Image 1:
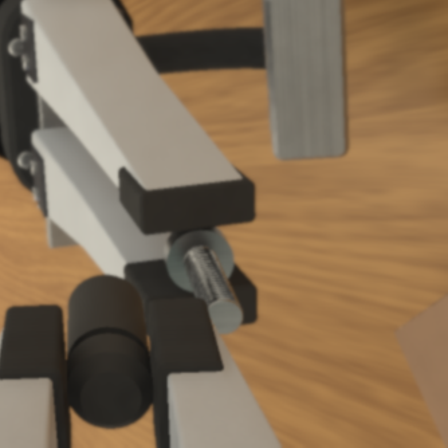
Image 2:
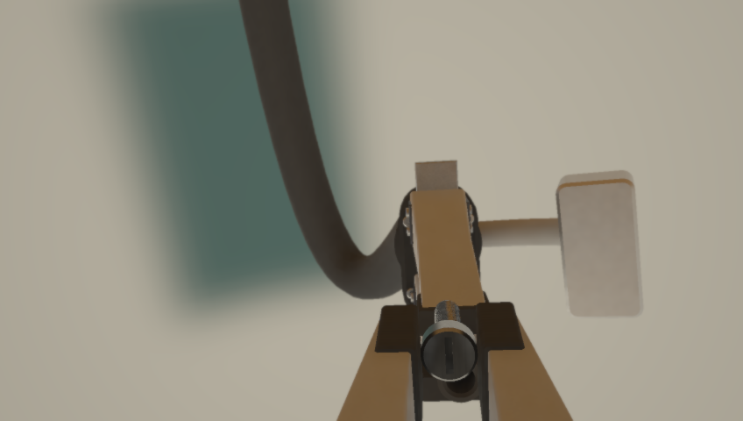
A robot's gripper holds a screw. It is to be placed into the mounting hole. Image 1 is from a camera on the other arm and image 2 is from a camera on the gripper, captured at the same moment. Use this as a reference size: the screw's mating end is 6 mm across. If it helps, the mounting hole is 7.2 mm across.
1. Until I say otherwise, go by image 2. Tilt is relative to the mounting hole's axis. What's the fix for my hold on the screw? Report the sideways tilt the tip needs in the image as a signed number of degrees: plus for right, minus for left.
-2°
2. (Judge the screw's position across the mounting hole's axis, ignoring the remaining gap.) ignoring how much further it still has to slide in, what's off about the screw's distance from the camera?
it's too close
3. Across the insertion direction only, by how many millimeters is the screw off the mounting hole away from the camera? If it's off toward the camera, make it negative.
-18 mm
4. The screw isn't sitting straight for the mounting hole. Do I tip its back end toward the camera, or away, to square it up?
Toward
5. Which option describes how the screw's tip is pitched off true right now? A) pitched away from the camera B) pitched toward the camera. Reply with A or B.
B
